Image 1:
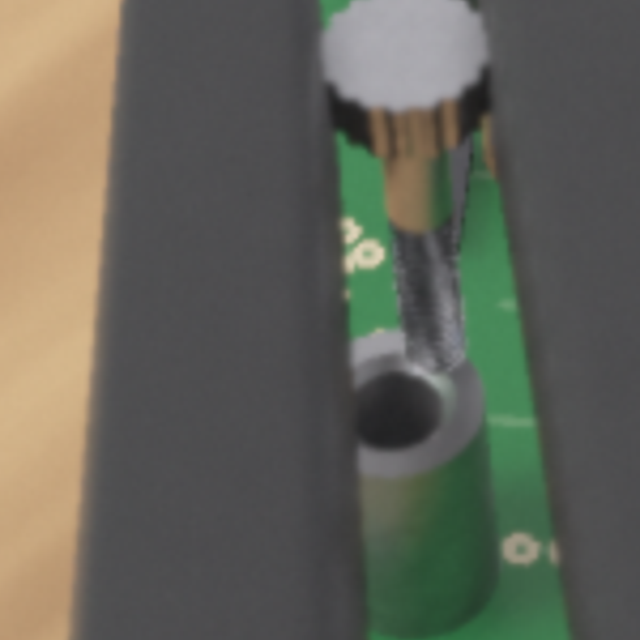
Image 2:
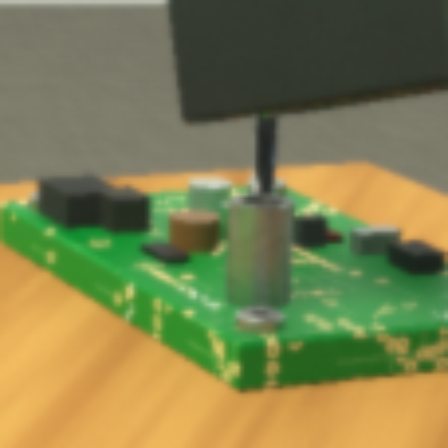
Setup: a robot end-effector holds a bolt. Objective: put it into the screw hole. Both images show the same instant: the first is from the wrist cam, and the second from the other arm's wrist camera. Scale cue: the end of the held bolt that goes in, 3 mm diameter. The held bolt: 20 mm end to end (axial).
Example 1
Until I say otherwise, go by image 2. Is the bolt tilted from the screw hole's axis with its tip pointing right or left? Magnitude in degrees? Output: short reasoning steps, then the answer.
Tip at [262, 193]
10 mm back along its center line: [267, 113]
If it were straight, that would be at [267, 113]
The difference has a component of 0.4 px right
At about 8.11 px/mm, that's 0.4 / 8.11 = 0.0 mm
Its upper end leans asin(0.0 / 10) = 0° that way
So: 0 degrees

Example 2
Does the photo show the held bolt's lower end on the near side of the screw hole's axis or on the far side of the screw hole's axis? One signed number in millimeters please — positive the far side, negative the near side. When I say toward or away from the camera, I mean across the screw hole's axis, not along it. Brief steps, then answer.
Image 2: tip at [262, 193], screw hole at [262, 200]
Image 1: tip at [434, 350], screw hole at [394, 402]
Let g be the gap along the axis, d the offset away from image 2's camera, and s the offset to the right in image 2
s ≈ 0.0 mm
In image 2 it looks 0.9 mm out along the axis: 0.98 g + 0.22 d = 0.9
In image 1 it looks 2.1 mm across the axis (right is positive): 0.66 d + 0.76 s = 2.1
Solving: g = 0.2 mm, d = 3.2 mm
So: 3.2

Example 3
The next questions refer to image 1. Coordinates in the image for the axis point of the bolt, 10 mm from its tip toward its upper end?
[420, 204]

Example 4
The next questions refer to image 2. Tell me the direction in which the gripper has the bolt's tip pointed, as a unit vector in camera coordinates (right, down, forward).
[-0.05, 0.92, 0.38]

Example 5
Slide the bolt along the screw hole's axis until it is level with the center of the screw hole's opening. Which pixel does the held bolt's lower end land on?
[262, 195]

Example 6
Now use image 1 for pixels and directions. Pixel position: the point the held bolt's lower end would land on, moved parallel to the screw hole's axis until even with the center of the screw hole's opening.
[434, 352]

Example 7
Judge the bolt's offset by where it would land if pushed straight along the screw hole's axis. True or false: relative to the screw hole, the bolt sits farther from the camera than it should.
True

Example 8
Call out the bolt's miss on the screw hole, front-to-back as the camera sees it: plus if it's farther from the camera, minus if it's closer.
+2.5 mm
